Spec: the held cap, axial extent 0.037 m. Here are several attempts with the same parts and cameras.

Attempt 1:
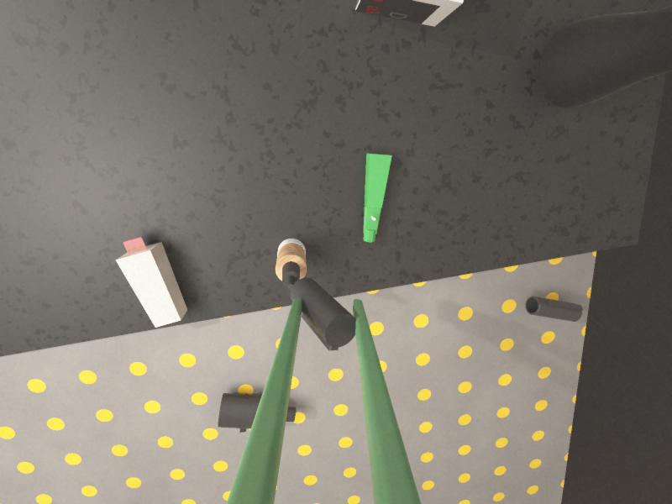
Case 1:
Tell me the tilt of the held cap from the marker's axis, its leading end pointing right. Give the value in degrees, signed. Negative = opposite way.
-21
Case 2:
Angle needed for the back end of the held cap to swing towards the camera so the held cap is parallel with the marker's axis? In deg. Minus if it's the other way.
+1
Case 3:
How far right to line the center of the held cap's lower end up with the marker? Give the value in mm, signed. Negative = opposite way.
-6
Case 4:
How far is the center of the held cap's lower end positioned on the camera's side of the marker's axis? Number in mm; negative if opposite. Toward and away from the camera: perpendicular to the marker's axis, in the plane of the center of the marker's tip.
+3

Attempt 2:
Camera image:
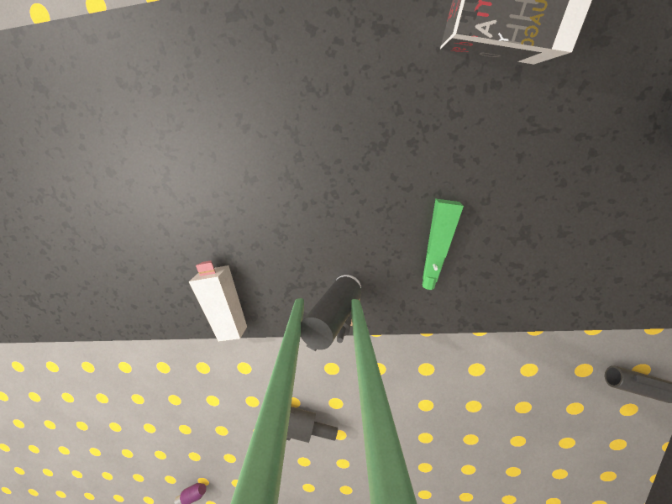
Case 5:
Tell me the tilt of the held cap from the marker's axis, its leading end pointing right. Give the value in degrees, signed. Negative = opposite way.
+15
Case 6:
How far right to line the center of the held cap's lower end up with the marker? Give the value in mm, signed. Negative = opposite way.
0
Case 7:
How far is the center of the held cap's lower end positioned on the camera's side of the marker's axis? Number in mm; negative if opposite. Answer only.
+32
